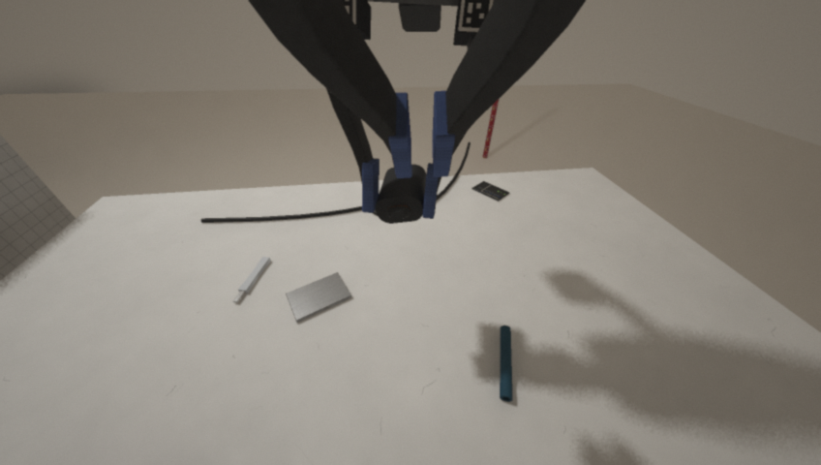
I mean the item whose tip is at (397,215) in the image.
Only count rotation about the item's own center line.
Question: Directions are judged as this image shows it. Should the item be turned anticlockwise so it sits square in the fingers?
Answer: No

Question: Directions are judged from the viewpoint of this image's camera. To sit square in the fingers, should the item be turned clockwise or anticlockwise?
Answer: Clockwise
